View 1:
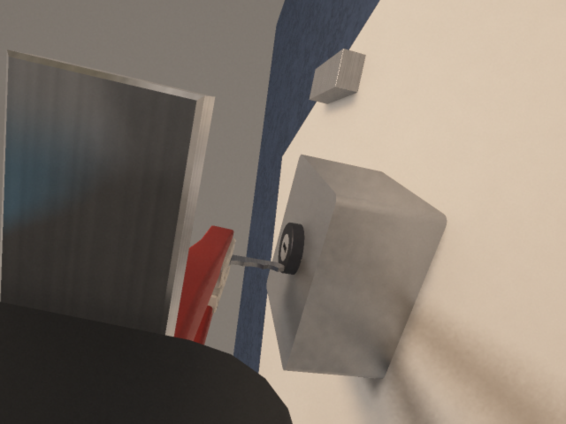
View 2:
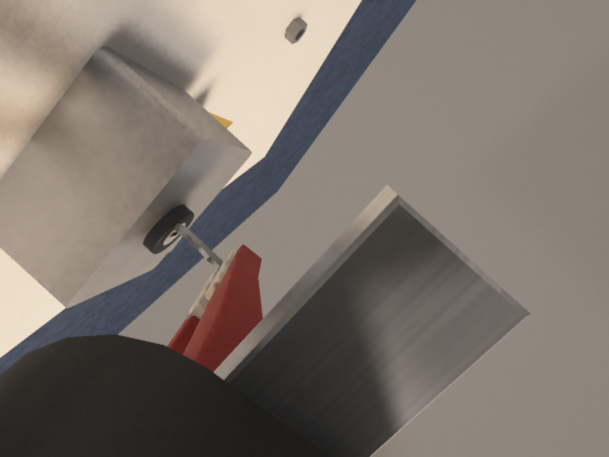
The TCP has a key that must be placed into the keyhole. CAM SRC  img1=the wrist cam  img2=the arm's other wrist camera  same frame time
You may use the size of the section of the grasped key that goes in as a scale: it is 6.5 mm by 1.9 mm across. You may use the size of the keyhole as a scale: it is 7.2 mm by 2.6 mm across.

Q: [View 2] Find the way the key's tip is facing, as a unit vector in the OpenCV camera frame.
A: [-0.73, -0.68, -0.01]
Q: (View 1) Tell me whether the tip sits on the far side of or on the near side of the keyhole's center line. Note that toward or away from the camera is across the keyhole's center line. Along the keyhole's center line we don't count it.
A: Near side
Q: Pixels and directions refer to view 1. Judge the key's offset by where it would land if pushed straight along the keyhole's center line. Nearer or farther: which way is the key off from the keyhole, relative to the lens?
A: Nearer
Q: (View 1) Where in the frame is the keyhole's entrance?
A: (284, 247)
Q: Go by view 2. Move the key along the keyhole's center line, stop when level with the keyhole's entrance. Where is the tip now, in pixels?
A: (175, 224)
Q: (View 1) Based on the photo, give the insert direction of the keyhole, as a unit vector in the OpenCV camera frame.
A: [0.96, 0.17, 0.22]
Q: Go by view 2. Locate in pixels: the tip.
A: (176, 225)
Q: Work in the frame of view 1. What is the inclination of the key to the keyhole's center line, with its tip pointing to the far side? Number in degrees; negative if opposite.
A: 0
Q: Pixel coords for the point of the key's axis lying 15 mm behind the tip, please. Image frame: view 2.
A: (204, 251)
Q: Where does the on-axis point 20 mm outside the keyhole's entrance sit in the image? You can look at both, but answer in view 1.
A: (241, 240)
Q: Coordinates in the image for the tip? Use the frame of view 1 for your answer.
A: (283, 268)
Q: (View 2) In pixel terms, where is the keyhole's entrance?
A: (174, 234)
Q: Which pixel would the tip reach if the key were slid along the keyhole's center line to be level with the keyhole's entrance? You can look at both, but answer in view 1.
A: (284, 268)
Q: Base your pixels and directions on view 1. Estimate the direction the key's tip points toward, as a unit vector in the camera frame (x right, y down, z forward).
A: [0.96, 0.19, 0.21]
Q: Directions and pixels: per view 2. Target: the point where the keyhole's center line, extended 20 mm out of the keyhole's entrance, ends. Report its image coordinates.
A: (210, 266)
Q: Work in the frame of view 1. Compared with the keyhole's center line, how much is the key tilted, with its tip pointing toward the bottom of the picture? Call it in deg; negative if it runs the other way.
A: 1
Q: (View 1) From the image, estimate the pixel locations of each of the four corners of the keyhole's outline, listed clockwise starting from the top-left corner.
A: (284, 241), (286, 248), (285, 253), (282, 246)
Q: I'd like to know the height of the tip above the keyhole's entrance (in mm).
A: 0
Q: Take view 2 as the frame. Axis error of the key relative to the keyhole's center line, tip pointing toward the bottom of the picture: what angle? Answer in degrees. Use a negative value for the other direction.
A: -1
